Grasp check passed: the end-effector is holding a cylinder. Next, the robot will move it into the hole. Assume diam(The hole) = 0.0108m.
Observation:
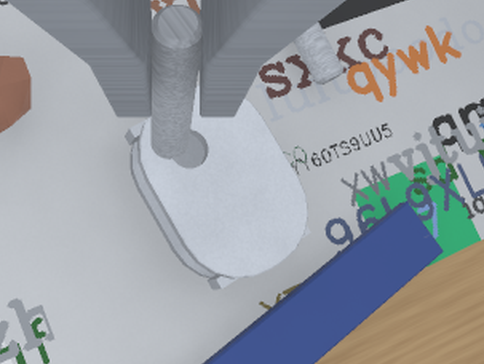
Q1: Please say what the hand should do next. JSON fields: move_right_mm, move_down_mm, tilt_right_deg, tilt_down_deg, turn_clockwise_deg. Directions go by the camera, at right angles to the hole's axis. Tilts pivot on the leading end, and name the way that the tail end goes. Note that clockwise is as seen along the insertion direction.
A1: {"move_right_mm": 7.2, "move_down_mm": -1.1, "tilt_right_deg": 10, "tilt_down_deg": 11, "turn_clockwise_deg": 0}
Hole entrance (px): (188, 148)
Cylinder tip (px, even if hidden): (169, 143)
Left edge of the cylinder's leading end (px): (155, 144)
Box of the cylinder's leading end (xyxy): [155, 131, 183, 156]
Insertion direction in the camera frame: [-0.22, 0.22, 0.95]
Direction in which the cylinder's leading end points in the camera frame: [-0.04, 0.40, 0.92]
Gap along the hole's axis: 8.9 mm
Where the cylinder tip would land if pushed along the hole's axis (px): (162, 151)
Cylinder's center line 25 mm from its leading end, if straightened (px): (193, 117)
